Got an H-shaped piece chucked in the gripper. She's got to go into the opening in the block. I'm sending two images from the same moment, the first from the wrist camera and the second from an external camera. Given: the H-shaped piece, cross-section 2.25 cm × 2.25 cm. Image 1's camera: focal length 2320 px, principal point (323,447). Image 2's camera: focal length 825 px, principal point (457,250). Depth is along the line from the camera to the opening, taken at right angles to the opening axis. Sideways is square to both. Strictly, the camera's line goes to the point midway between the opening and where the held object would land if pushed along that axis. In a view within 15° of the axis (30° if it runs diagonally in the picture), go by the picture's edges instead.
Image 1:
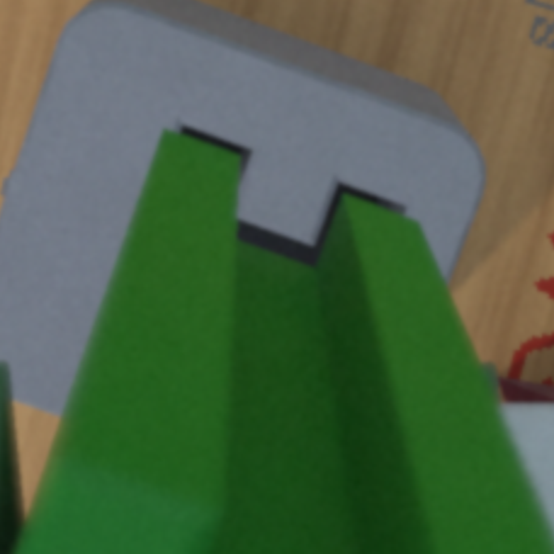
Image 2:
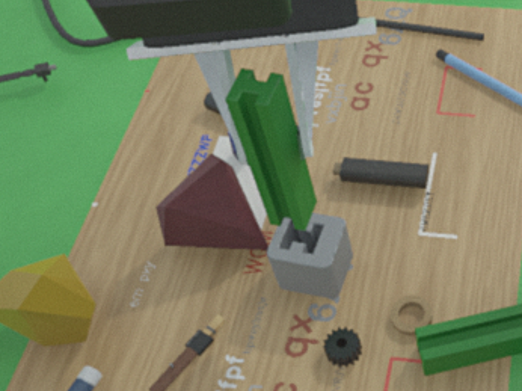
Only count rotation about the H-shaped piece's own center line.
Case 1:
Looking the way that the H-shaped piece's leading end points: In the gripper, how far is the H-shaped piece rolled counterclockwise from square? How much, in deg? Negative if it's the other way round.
-20
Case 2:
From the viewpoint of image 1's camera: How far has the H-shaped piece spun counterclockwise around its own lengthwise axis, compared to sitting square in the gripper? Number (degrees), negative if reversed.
-20
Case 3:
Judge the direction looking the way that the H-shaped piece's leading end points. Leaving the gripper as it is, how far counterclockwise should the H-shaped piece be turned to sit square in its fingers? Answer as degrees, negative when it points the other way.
20
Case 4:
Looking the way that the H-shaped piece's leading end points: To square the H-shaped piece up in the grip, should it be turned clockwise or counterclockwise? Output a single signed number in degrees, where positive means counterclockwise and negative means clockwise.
20
